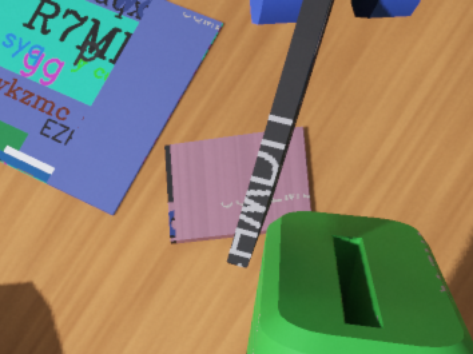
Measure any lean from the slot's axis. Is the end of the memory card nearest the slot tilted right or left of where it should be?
left

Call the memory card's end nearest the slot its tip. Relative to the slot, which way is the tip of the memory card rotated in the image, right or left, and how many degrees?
Left, 7.8 degrees

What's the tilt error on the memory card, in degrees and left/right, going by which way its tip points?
7.8° left

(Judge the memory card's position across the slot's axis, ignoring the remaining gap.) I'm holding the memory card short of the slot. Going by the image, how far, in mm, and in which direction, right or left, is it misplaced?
11.5 mm, left

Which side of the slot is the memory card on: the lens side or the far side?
the far side

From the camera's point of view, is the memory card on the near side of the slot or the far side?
The far side.
